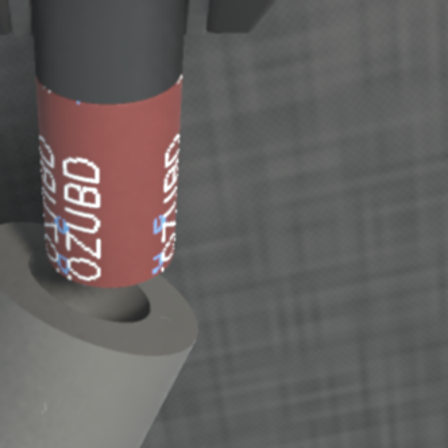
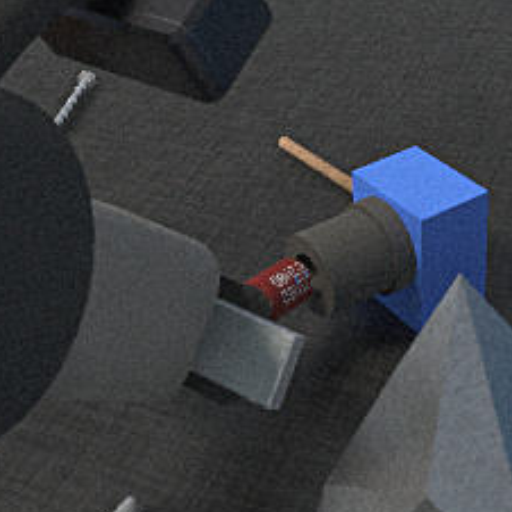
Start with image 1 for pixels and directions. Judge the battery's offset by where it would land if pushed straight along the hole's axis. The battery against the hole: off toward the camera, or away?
toward the camera
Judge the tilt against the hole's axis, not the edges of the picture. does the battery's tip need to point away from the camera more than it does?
no
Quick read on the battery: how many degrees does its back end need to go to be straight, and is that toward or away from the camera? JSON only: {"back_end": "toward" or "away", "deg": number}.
{"back_end": "away", "deg": 18}
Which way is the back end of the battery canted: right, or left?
It's canted left.
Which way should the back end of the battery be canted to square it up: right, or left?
It should be canted right.
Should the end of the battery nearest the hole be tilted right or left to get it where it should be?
left
